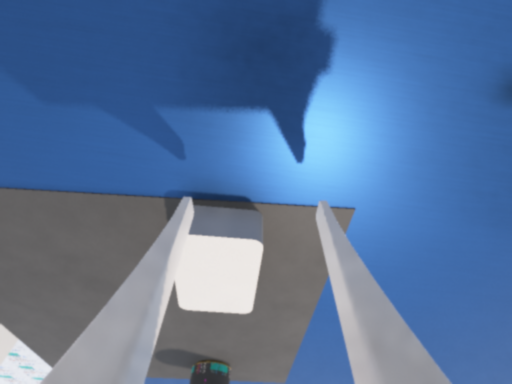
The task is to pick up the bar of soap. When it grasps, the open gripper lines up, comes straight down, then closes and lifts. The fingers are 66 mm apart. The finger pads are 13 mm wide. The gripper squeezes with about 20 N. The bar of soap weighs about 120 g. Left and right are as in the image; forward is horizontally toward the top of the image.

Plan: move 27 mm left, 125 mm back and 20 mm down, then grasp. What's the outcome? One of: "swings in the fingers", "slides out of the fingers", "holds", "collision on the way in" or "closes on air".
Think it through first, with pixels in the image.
Open fingertips: [187, 296] and [262, 298]
Their height above the table: 11 mm
Way in: clear.
The fingers overlap it by 16 mm from their tips.
They meet a corner or a slope.
That's too steep for friction to hold.
Answer: slides out of the fingers

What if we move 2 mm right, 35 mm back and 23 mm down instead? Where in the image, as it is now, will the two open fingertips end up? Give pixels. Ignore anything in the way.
[209, 221] and [306, 224]

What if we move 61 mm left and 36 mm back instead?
[103, 247] and [210, 250]

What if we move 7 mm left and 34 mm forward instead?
[165, 147] and [312, 151]

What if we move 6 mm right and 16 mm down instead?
[208, 186] and [322, 189]

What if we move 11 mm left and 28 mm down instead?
[185, 174] and [292, 177]
